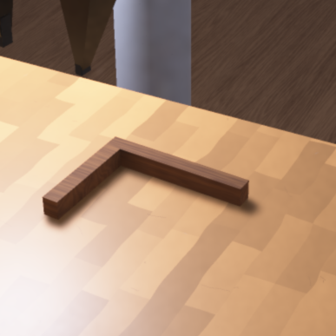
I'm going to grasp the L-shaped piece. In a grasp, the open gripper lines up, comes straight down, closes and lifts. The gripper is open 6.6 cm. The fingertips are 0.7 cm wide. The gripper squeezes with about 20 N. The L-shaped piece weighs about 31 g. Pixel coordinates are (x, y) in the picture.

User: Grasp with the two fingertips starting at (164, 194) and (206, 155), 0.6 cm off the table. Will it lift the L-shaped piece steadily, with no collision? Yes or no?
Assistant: Yes
